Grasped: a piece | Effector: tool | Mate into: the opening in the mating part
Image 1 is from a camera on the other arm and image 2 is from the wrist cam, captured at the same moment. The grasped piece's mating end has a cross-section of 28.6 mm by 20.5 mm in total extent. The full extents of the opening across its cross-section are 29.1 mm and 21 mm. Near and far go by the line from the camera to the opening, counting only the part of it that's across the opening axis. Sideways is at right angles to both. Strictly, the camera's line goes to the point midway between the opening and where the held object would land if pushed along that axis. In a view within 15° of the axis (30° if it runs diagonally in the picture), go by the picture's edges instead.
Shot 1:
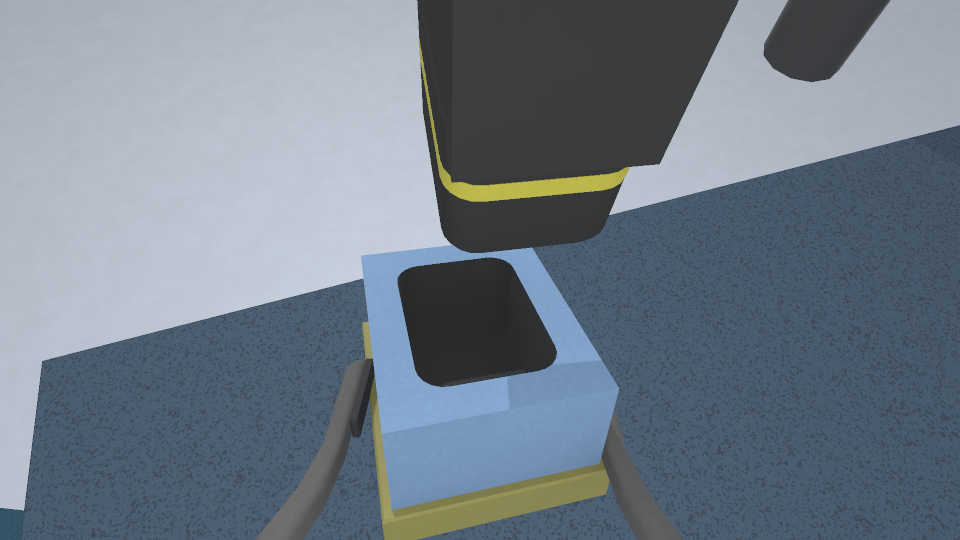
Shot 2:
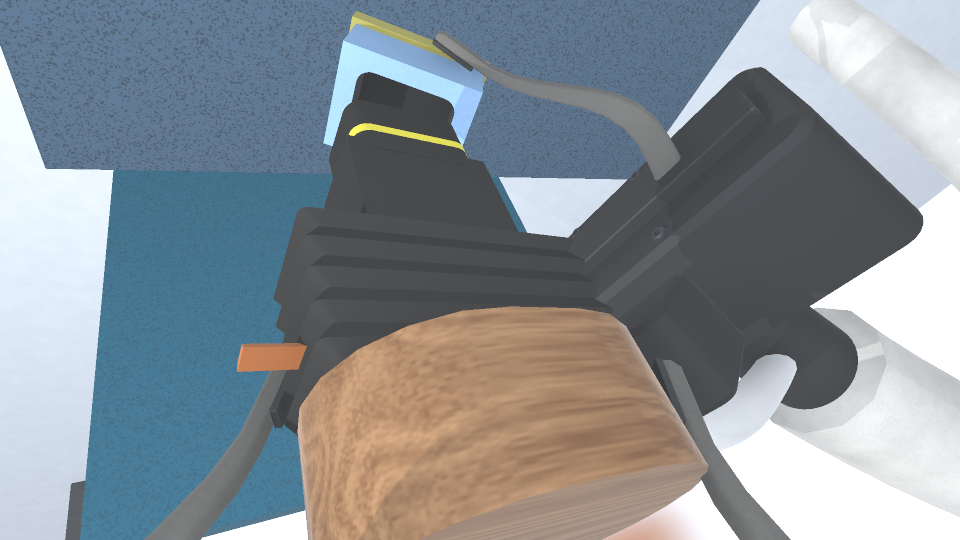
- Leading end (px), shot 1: (507, 166)
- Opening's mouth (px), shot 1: (470, 311)
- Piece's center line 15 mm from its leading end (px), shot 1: (520, 70)
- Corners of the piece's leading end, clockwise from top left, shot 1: (424, 104), (552, 96), (605, 239), (448, 256)
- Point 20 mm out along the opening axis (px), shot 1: (472, 200)
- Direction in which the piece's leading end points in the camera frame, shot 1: [-0.05, 0.55, 0.83]
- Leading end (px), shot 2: (391, 142)
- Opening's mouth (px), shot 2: (400, 118)
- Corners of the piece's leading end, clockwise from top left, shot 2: (348, 96), (453, 121), (426, 180), (328, 164)
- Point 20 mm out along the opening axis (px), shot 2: (390, 150)
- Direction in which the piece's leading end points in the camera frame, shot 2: [-0.31, -0.74, 0.60]
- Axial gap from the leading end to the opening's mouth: 25 mm
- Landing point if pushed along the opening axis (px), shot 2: (404, 104)
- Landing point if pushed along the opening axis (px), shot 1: (498, 307)
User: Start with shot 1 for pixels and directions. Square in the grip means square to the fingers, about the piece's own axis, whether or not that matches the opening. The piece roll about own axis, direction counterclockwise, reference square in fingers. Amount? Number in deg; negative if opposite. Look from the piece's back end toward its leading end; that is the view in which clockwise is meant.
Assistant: -25
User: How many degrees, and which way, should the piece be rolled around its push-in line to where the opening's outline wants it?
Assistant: 4° counterclockwise.
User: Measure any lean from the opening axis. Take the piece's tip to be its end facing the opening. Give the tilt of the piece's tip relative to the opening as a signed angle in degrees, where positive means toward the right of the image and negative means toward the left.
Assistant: -2°
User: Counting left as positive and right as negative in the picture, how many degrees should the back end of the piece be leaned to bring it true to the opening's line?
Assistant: 2°
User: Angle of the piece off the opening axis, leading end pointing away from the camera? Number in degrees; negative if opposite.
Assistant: +22
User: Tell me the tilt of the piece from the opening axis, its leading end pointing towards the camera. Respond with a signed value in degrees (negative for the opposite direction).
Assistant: -22
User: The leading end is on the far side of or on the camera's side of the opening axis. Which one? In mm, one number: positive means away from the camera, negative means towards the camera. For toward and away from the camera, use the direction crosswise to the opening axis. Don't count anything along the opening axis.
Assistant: +1
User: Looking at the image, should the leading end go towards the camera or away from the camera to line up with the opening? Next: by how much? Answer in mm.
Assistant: Towards, 1 mm
